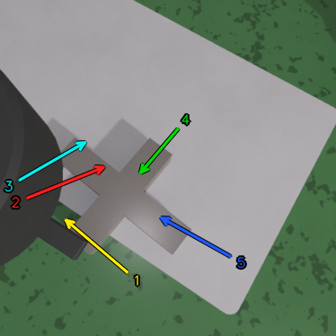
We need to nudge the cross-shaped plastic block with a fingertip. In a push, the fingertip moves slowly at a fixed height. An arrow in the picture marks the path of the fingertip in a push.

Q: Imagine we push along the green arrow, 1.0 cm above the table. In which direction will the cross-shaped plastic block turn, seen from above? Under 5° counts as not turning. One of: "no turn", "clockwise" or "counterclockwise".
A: no turn
